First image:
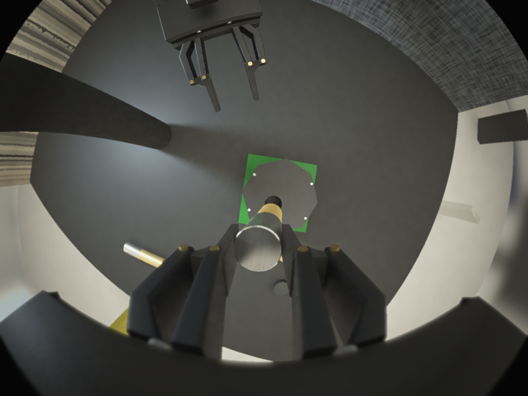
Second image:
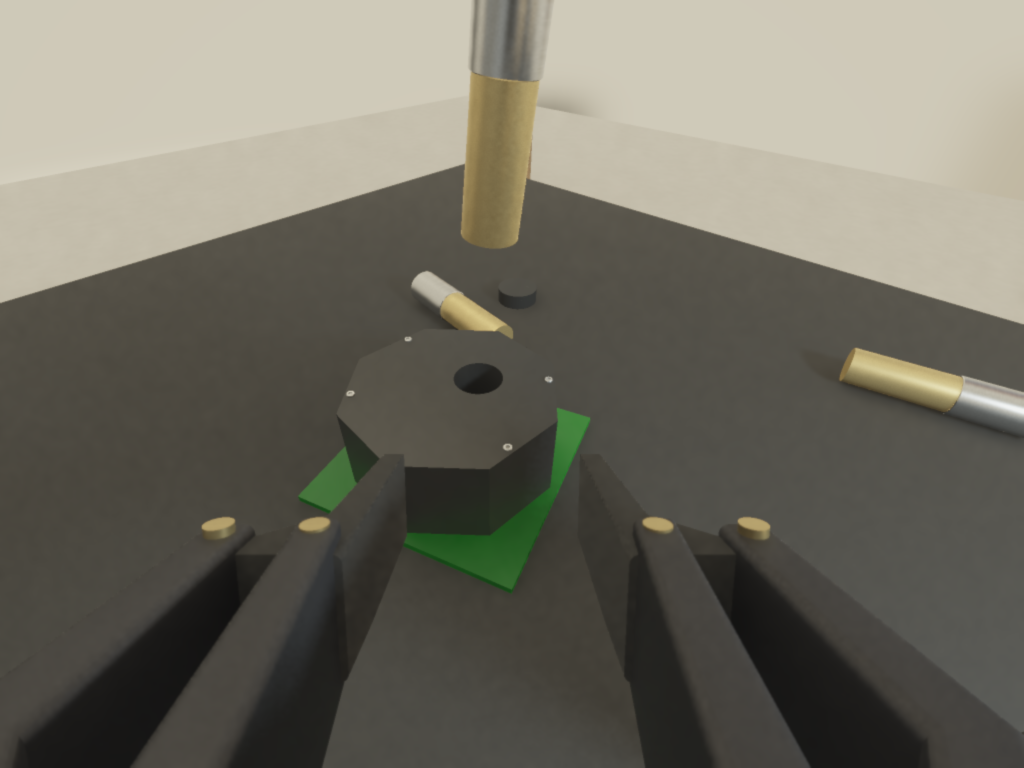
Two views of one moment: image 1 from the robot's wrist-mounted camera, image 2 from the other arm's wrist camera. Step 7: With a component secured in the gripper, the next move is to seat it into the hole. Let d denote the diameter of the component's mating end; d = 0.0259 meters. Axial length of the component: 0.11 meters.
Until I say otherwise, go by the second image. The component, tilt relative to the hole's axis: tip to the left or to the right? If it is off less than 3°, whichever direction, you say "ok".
left

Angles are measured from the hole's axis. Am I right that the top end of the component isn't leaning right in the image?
No

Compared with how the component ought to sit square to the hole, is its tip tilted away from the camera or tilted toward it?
Away from the camera

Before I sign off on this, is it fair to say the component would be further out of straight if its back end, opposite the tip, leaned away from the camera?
No

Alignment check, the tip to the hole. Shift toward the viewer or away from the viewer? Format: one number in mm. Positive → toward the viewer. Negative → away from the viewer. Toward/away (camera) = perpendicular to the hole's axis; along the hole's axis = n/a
-2.0

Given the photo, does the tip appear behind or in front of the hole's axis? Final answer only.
in front

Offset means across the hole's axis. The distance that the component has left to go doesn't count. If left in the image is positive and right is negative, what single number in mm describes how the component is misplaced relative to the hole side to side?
-6.8 mm

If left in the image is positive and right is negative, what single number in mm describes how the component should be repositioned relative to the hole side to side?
+6.8 mm
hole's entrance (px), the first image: x=273, y=204
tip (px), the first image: x=270, y=214
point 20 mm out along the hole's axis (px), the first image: x=273, y=206
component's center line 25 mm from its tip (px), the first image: x=269, y=219
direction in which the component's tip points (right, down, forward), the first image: [0.11, -0.09, 0.99]
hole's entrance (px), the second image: x=478, y=378
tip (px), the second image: x=489, y=235
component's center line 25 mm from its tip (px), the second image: x=495, y=179
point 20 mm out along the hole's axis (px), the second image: x=477, y=349
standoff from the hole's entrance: 85.5 mm
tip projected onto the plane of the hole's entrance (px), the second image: x=490, y=380
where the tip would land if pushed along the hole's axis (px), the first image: x=268, y=204

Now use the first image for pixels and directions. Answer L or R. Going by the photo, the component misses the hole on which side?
L

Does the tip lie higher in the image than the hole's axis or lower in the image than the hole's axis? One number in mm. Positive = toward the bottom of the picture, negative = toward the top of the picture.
+0.2

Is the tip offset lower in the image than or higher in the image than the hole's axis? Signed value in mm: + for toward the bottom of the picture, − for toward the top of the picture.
+0.2
